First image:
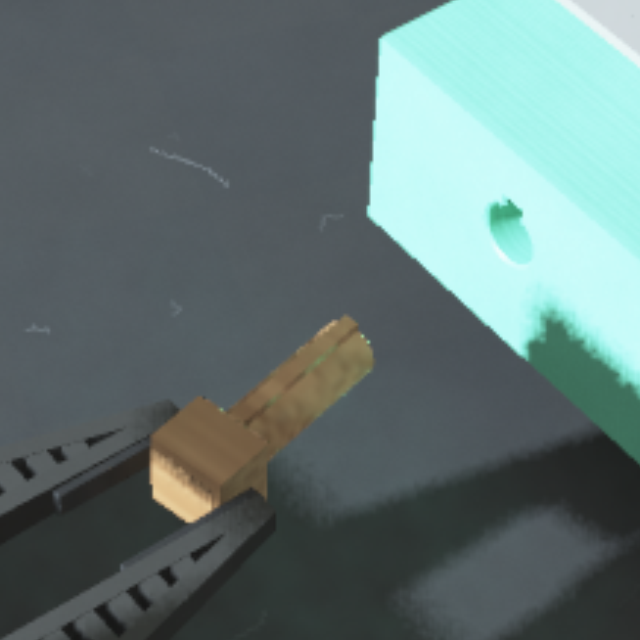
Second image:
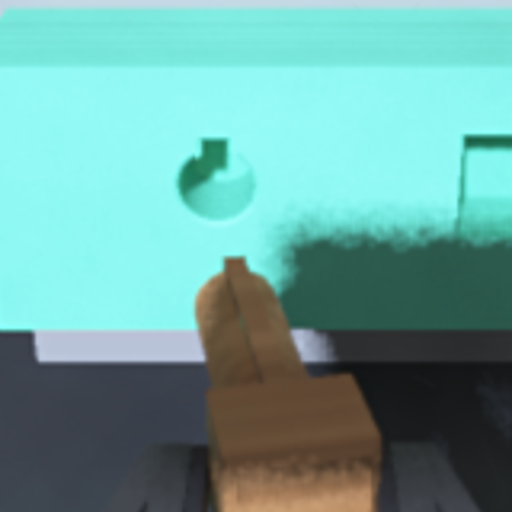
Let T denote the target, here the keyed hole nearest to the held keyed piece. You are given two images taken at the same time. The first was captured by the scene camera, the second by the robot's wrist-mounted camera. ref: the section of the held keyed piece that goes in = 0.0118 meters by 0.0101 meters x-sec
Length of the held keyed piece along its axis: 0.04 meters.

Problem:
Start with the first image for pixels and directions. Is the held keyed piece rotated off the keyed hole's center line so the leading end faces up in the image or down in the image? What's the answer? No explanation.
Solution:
up

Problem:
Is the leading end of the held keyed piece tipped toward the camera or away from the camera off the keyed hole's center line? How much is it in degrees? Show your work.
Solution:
If it were straight, the held keyed piece would be seen about 64° from end-on
It's seen about 58° from end-on
Its rear end leans 64 - 58 = 6° toward the camera, so its leading end points away from the camera
=> away, 6 degrees

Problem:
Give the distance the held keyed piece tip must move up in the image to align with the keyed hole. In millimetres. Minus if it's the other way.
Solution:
+2.9

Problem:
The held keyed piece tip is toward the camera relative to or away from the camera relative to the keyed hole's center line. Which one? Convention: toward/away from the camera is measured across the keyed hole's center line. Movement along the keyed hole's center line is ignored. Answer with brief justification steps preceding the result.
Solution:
The first image: leading end at [351, 346], keyed hole at [508, 235]
The second image: leading end at [234, 304], keyed hole at [216, 187]
Let g be the gap along the axis, d the offset away from the first image's camera, and s the offset downward in the first image
s ≈ 2.9 mm
In the first image it looks 30.7 mm out along the axis: 0.86 g + 0.51 d = 30.7
In the second image it looks 13.5 mm out along the axis: 0.41 g + 0.83 d + 0.38 s = 13.5
Solving: g = 38.0 mm, d = -3.8 mm
=> toward
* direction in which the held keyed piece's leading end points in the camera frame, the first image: [0.63, -0.58, 0.52]
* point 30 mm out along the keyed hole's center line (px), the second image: [202, 283]
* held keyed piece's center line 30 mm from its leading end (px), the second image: [282, 450]
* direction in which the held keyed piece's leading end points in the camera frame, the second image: [-0.20, -0.47, 0.86]
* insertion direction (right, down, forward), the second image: [0.00, -0.49, 0.87]
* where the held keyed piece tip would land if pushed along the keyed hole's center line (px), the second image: [245, 179]
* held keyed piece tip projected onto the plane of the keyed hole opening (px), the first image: [525, 245]

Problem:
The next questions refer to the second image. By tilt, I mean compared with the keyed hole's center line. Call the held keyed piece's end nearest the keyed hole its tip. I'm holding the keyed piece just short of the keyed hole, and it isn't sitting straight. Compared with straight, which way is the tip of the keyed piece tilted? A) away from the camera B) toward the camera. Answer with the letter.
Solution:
A

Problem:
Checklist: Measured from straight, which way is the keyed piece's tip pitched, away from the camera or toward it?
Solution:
The tip is pitched 2° away from the camera.
